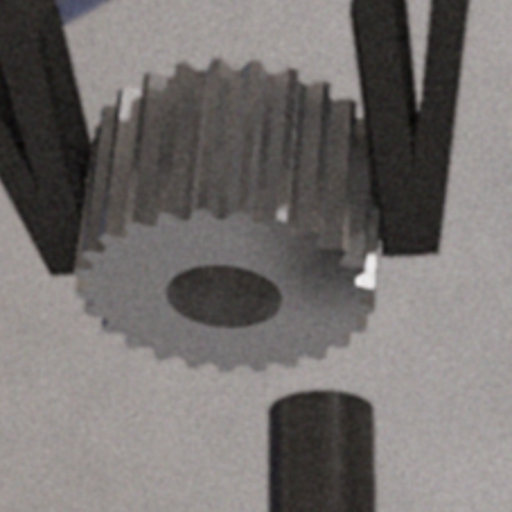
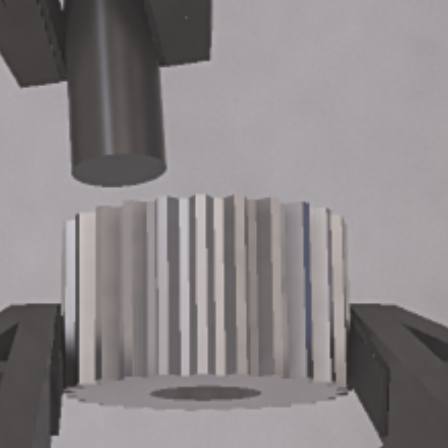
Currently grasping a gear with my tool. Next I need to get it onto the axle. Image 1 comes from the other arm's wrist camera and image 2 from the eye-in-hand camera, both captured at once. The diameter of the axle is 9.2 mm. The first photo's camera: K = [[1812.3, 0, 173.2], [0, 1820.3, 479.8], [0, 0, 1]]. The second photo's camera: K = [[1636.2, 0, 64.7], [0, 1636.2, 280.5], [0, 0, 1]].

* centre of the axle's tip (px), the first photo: (320, 412)
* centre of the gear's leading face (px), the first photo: (223, 297)
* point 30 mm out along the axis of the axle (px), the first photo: (318, 110)
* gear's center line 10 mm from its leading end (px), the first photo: (233, 199)
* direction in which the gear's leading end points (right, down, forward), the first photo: [-0.09, 0.89, -0.44]
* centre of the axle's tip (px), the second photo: (119, 170)
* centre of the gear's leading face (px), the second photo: (203, 229)
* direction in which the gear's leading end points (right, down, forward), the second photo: [0.00, -0.98, 0.20]
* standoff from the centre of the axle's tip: 8.4 mm
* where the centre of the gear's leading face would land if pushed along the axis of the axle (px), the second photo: (197, 142)
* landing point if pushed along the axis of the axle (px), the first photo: (222, 387)
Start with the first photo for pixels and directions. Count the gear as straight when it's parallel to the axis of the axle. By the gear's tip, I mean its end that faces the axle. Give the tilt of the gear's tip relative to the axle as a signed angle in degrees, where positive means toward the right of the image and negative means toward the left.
-4°
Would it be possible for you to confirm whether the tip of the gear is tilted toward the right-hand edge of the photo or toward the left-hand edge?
It is tilted toward the left-hand edge.
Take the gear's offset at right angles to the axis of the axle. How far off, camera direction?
4.9 mm too close to the camera.
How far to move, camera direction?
4.9 mm away from the camera.
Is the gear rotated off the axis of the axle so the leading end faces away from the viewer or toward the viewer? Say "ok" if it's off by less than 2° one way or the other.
toward
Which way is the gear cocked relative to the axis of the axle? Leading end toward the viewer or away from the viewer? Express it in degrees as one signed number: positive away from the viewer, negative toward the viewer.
-4
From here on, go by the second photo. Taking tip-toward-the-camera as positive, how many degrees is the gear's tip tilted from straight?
5 degrees
